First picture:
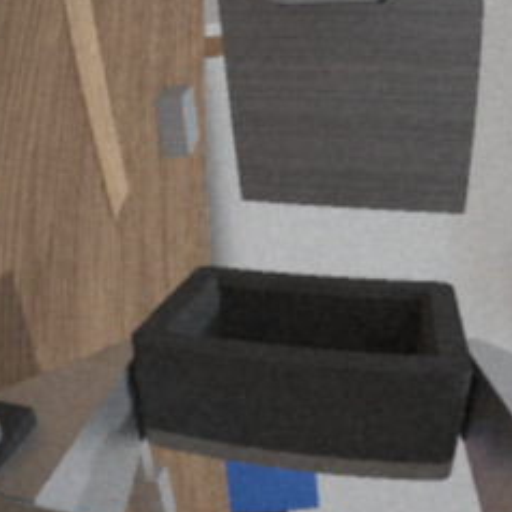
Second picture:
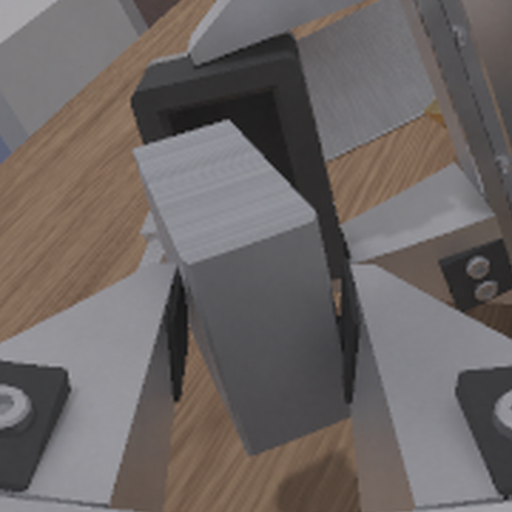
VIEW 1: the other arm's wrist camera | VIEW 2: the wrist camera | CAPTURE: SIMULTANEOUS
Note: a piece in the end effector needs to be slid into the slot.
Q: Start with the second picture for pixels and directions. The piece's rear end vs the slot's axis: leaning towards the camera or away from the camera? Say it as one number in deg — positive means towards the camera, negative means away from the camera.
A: 7
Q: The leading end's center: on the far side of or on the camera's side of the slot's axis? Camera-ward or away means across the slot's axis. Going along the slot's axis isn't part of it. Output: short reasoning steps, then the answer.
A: The second picture: leading end at (204, 223), slot at (243, 192)
The first picture: leading end at (356, 182), slot at (309, 312)
Let g be the gap along the axis, d the offset away from the second picture's camera, and s the offset to the right in the second picture
s ≈ -7.3 mm
In the second picture it looks 6.5 mm out along the axis: 0.47 g + 0.88 d + 0.04 s = 6.5
In the first picture it looks 23.8 mm out along the axis: 0.89 g + 0.22 d - 0.39 s = 23.8
Solving: g = 24.9 mm, d = -5.6 mm
Answer: Camera's side
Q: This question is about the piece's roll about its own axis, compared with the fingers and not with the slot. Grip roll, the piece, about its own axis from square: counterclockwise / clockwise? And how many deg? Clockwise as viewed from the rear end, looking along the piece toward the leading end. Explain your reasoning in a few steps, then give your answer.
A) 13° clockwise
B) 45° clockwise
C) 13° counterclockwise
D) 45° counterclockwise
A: Across its leading end, its midline runs from (162, 236) to (246, 209)
Square in the fingers, that would run from (161, 228) to (247, 218)
So it's rolled about 13° counterclockwise
Answer: C
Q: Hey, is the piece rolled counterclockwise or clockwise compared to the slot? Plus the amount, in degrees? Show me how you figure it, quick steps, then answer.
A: Across its leading end, its midline runs from (162, 236) to (246, 209)
Matched to the slot, that would run from (163, 238) to (246, 208)
So it's rolled about 2° clockwise
Answer: 2° clockwise
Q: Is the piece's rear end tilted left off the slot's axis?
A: No
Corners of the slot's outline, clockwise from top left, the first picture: (218, 278), (422, 293), (428, 351), (177, 327)
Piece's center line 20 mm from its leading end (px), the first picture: (355, 80)
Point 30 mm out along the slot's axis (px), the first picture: (311, 157)
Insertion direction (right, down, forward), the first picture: [-0.01, 0.99, 0.15]
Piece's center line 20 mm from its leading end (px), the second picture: (234, 273)
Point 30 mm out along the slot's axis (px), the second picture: (238, 265)
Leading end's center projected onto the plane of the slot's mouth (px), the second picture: (214, 167)
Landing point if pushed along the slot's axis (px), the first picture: (351, 304)
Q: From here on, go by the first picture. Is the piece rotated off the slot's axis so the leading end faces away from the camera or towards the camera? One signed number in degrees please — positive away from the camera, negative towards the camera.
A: 19
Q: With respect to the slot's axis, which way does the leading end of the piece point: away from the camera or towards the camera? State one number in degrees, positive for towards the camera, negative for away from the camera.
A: -19
